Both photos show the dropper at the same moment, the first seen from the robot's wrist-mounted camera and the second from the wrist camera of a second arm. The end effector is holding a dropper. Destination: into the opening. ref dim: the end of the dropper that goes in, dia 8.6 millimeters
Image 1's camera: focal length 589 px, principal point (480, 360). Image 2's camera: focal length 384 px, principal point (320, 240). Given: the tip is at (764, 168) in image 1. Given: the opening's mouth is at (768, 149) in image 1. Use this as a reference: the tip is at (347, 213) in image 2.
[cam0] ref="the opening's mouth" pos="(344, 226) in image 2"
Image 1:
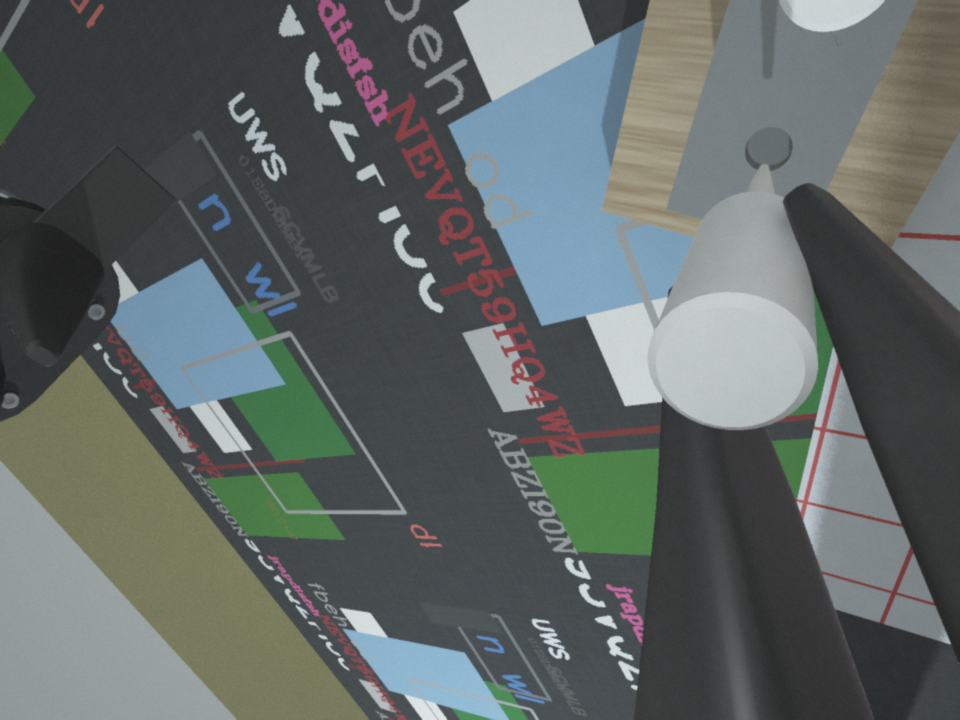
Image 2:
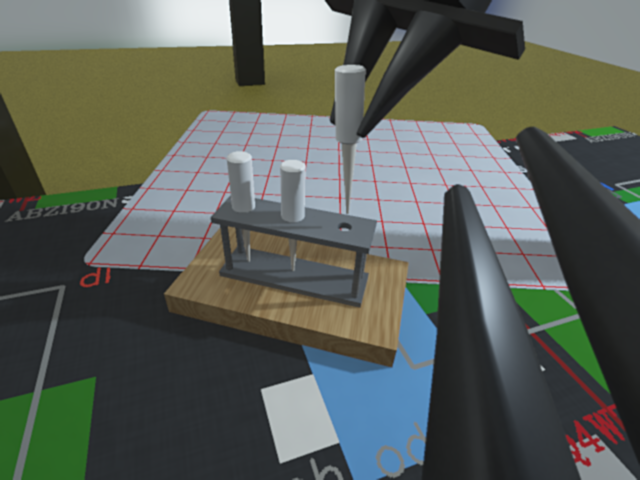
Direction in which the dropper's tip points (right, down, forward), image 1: [0.42, -0.48, 0.77]
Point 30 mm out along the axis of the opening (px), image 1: (749, 196)
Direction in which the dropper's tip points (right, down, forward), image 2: [0.02, 0.83, 0.56]
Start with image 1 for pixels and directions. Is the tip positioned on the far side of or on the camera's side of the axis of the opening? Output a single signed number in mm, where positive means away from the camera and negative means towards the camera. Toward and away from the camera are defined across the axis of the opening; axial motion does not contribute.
1
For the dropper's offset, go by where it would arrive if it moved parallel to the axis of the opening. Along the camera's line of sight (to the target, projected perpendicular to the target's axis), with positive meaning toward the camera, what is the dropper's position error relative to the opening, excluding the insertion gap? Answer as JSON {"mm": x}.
{"mm": -1}
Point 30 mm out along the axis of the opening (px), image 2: (348, 183)
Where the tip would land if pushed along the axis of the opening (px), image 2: (346, 226)
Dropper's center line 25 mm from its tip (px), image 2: (348, 175)
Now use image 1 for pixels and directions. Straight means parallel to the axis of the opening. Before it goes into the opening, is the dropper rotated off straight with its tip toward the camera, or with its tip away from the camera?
It's rotated with its tip away from the camera.
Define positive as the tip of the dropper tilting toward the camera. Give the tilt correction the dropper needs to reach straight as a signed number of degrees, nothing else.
5
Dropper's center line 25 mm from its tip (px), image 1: (757, 202)
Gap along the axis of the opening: 10 mm
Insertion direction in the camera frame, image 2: [-0.04, 0.80, 0.60]
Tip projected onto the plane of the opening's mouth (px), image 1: (769, 154)
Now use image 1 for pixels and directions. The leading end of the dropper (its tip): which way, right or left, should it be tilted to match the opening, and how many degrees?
Right, 2°
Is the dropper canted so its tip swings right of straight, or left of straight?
Left
